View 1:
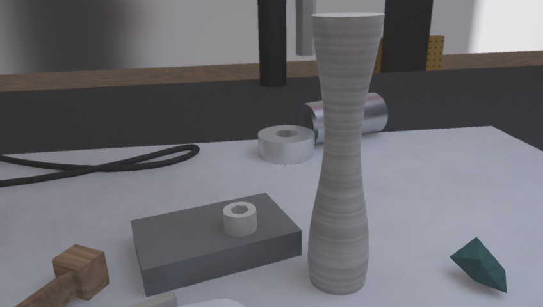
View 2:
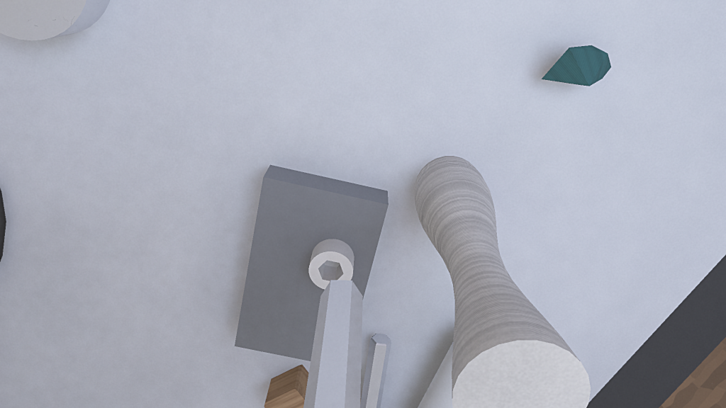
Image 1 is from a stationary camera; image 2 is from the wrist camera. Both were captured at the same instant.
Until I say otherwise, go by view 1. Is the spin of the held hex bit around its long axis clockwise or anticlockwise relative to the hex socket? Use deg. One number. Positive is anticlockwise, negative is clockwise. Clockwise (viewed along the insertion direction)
13
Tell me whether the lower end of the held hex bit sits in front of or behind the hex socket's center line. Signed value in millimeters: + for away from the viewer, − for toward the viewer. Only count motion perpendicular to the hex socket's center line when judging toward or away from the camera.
13.9
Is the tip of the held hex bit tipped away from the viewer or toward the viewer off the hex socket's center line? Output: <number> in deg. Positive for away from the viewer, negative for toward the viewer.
1
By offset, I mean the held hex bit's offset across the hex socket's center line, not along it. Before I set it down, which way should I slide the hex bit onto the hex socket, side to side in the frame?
Left
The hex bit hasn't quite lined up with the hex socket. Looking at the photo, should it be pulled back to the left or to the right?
It should be pulled back to the left.
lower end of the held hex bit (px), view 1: [305, 55]
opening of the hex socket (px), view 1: [239, 209]
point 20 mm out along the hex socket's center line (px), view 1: [237, 174]
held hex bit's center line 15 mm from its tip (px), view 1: [306, 23]
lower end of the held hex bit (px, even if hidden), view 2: [341, 294]
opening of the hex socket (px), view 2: [330, 271]
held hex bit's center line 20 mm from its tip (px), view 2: [337, 348]
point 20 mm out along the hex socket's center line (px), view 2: [326, 299]
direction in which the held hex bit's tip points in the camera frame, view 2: [0.01, -0.39, 0.92]
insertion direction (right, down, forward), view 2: [0.02, -0.38, 0.92]
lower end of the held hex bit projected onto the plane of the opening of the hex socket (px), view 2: [353, 182]
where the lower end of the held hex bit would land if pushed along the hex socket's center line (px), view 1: [304, 195]
